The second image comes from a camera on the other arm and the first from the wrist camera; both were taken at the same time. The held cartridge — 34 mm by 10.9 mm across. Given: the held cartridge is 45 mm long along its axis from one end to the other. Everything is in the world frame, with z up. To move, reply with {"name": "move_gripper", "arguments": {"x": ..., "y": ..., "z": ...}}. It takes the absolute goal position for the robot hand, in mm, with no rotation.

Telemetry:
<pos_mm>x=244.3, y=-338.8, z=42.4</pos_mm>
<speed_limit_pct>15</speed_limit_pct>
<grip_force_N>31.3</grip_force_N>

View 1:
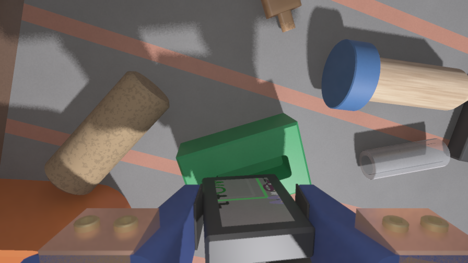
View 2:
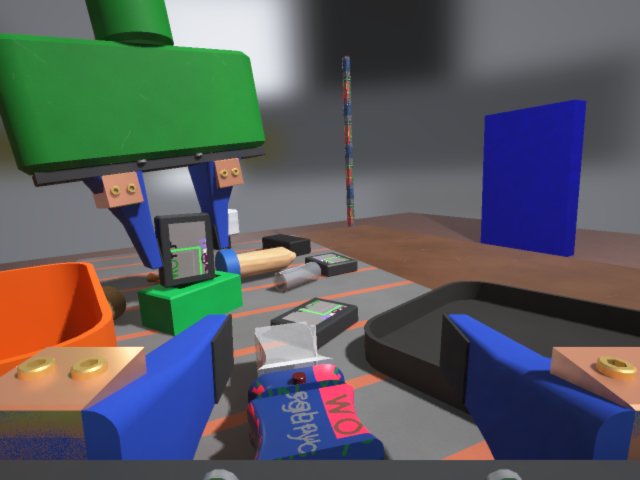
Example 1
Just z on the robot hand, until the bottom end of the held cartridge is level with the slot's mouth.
{"name": "move_gripper", "arguments": {"x": 244.3, "y": -338.8, "z": 40.9}}
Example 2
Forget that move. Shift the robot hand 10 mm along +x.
{"name": "move_gripper", "arguments": {"x": 254.3, "y": -338.8, "z": 42.4}}
